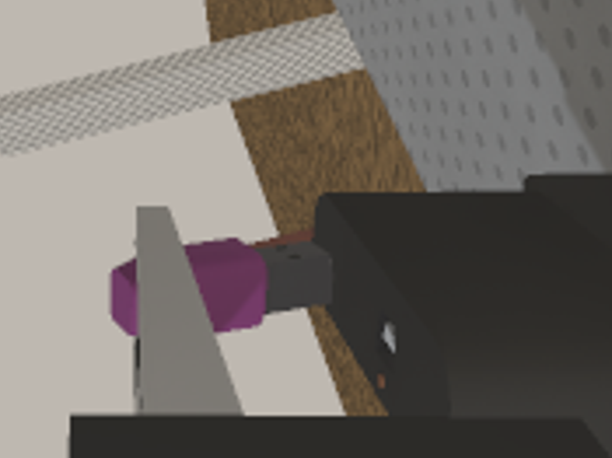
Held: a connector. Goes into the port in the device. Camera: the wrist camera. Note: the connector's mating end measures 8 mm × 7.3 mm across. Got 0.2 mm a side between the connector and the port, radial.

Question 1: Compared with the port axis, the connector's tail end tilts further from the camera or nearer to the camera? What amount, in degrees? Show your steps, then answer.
If it were straight, the connector would be seen about 75° from end-on
It's seen about 59° from end-on
Its tail end leans 75 - 59 = 16° nearer to the camera, so its leading end points further from the camera
Answer: nearer, 16°

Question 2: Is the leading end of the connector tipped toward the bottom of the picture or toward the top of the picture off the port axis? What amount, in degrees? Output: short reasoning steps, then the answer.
Leading end at [319, 269]
30 mm back along its center line: [136, 298]
If it were straight, that would be at [119, 273]
The difference has a component of 26.6 px toward the bottom of the picture
At about 7.04 px/mm, that's 26.6 / 7.04 = 3.8 mm
Its tail end leans asin(3.8 / 30) = 7° that way, so its leading end points toward the top of the picture
Answer: up, 7°
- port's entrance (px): [385, 340]
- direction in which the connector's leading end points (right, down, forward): [0.93, -0.08, 0.37]
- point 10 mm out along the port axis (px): [318, 342]
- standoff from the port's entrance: 9.3 mm
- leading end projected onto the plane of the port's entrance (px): [380, 268]
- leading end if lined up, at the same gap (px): [323, 342]
